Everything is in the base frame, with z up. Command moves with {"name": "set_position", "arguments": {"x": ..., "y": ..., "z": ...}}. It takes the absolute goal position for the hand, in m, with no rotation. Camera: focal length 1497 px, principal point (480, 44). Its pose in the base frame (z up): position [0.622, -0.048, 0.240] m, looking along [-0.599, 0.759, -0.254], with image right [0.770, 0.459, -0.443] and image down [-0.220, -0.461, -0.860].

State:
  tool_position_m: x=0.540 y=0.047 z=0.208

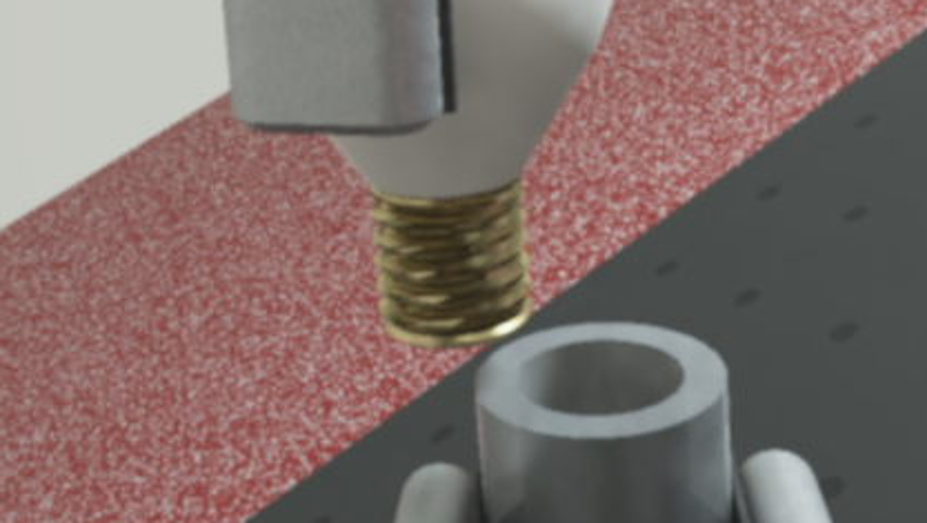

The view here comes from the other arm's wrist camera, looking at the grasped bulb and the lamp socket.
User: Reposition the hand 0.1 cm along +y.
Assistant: {"name": "set_position", "arguments": {"x": 0.540, "y": 0.048, "z": 0.208}}
